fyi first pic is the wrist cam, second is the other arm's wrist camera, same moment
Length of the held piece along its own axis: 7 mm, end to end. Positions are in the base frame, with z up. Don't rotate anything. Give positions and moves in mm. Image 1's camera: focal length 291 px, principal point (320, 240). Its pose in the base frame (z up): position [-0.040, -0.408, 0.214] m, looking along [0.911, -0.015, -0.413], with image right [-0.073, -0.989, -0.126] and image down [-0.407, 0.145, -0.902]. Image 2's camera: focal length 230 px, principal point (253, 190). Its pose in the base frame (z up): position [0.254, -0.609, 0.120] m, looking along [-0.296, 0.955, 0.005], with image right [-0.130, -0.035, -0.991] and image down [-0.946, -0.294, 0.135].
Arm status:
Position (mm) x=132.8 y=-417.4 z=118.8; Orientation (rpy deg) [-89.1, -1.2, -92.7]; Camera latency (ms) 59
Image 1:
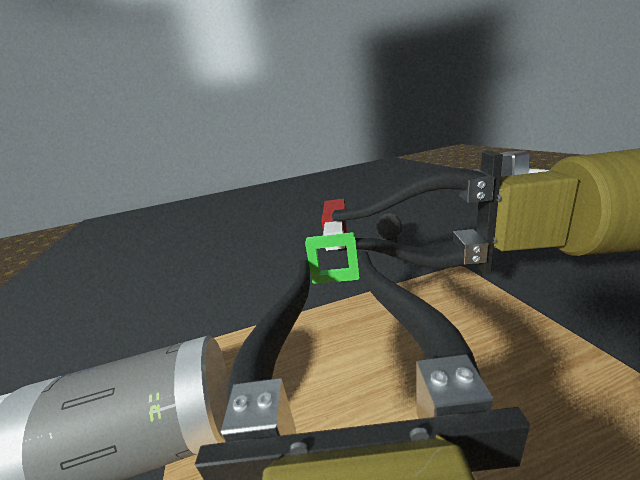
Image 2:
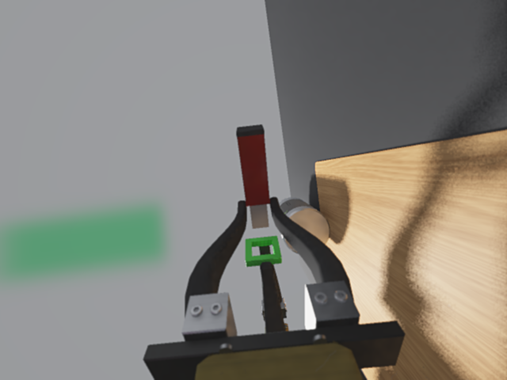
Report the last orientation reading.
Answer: [-89.1, -1.2, -92.7]
